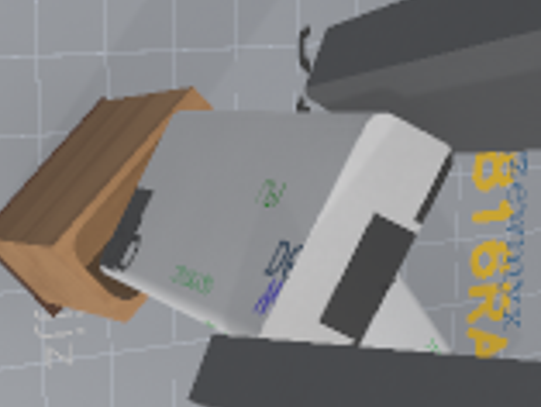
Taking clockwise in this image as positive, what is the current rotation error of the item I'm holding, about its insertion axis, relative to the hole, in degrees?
-18°

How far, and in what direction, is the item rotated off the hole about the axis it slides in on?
18 degrees counterclockwise

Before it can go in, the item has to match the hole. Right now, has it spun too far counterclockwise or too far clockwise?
counterclockwise

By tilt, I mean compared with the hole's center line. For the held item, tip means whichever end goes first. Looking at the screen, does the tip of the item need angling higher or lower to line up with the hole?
Lower

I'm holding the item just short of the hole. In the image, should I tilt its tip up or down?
Down

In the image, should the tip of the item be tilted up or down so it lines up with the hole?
down

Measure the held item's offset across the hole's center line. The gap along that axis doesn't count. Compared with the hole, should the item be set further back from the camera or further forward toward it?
Further back

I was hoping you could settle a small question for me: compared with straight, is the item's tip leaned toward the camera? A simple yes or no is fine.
No

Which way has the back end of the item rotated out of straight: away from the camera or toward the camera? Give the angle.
Toward the camera, 9°

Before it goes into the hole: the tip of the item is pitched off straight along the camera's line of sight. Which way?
Away from the lens
